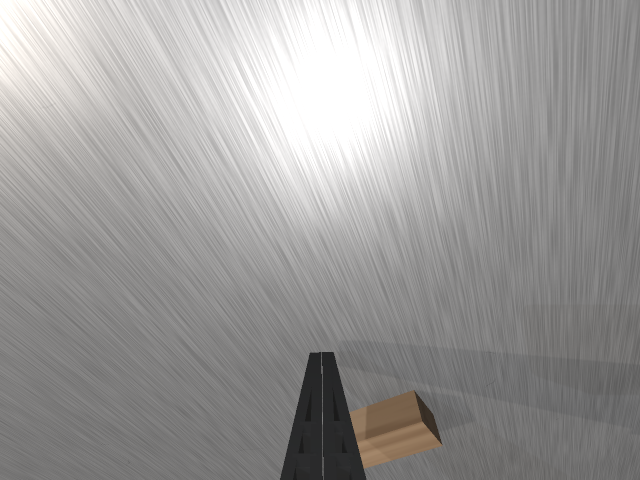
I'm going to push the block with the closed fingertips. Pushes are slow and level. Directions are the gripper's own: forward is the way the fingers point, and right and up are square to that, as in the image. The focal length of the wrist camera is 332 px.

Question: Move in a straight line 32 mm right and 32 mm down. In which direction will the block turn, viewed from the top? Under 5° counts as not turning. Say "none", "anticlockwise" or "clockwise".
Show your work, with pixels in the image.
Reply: The push goes from [321, 365] to [404, 417].
In the image, it goes mostly right.
The center of mass is at [386, 430].
The push's line passes above the center of mass.
Pushing right, above the center of mass, turns it clockwise.
Answer: clockwise
